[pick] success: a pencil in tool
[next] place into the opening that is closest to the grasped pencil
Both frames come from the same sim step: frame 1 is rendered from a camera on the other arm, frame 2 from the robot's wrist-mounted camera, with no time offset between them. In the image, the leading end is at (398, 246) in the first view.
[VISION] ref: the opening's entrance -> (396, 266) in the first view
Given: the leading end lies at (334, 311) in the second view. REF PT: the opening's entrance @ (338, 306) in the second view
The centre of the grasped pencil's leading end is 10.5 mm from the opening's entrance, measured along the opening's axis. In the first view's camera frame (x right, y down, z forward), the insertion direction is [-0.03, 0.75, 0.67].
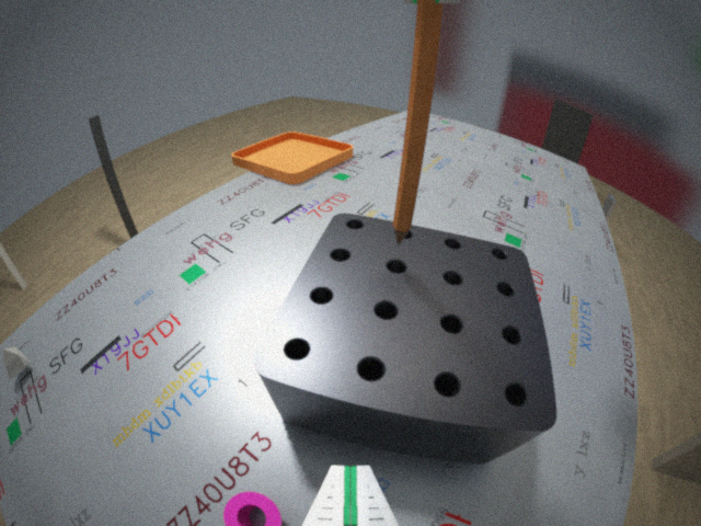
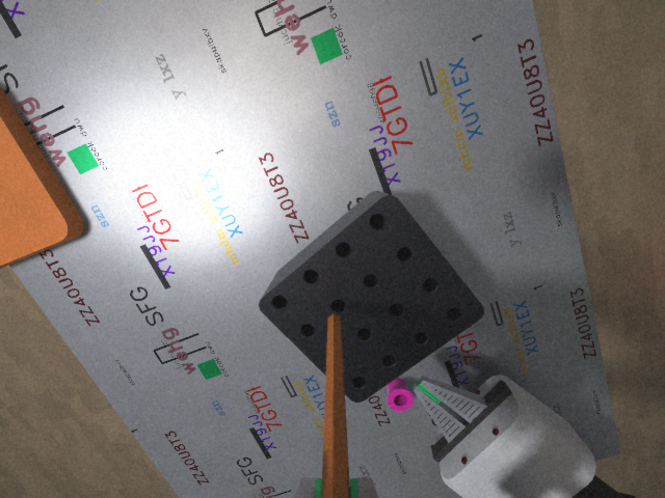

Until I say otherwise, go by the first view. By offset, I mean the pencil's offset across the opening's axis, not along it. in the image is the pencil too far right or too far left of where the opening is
too far left
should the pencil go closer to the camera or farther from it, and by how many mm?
closer to the camera, 3 mm
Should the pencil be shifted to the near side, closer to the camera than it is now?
Yes
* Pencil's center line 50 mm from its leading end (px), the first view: (413, 153)
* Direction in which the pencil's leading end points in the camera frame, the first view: [-0.03, 0.74, 0.67]
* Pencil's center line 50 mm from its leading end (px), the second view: (334, 355)
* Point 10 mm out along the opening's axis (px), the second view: (338, 313)
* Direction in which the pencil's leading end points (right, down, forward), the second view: [-0.01, -0.25, 0.97]
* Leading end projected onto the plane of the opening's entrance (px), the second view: (334, 304)
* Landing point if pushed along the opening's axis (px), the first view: (395, 261)
